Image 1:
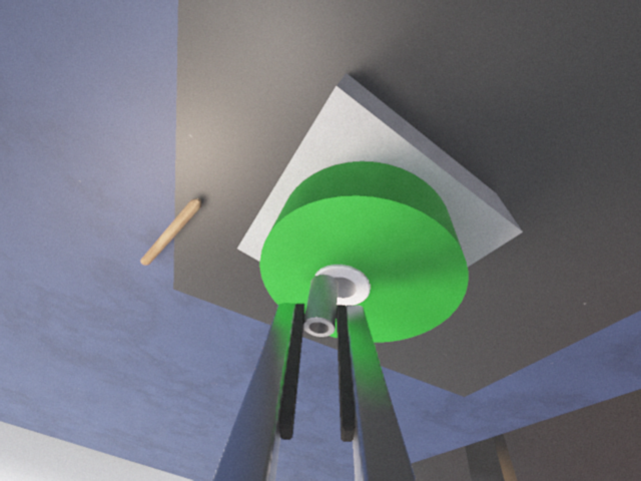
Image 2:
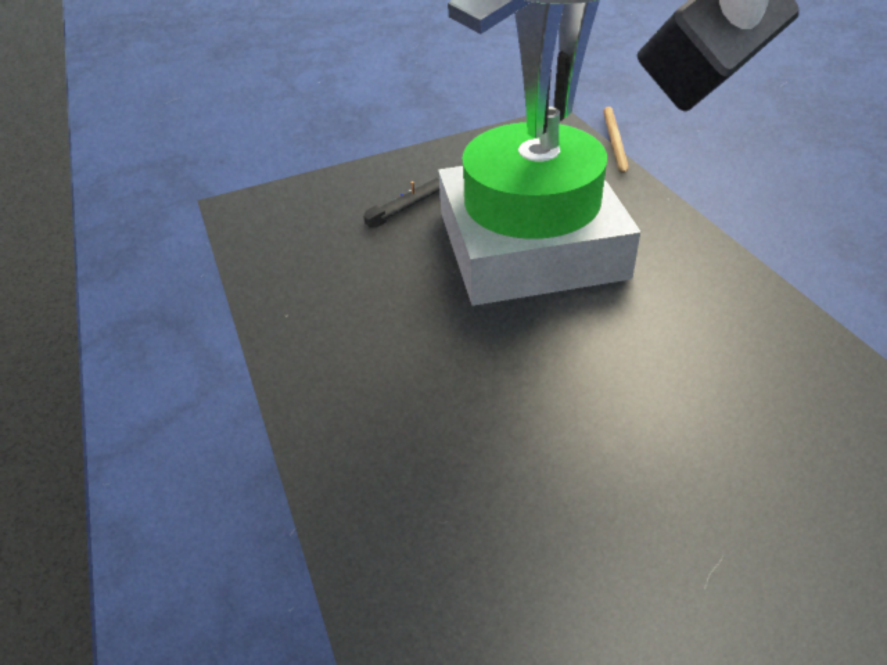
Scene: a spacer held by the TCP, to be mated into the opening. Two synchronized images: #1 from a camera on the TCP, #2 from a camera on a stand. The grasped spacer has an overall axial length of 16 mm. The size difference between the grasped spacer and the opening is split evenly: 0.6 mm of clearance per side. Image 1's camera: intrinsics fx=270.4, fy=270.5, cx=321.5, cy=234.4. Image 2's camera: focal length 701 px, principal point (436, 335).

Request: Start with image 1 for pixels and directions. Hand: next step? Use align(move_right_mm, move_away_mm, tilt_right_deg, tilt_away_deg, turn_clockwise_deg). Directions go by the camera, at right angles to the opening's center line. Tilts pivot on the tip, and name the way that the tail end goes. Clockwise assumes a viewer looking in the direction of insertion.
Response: align(5.2, 0.8, -4, 0, 0)
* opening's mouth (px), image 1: (340, 288)
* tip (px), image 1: (324, 283)
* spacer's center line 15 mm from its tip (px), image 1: (319, 326)
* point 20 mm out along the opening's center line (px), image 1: (332, 346)
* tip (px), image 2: (549, 144)
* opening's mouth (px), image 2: (539, 148)
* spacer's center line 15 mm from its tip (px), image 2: (549, 113)
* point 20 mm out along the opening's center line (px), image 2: (541, 105)
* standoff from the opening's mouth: 0 mm
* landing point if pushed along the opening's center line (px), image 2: (549, 145)
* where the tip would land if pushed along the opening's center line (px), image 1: (324, 282)
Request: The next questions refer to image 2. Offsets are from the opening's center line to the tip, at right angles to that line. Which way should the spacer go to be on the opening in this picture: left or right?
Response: left
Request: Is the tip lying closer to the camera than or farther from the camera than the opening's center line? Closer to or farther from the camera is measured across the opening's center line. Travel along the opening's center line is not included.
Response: farther
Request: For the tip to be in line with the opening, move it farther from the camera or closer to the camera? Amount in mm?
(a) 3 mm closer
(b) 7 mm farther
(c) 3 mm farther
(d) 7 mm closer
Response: a
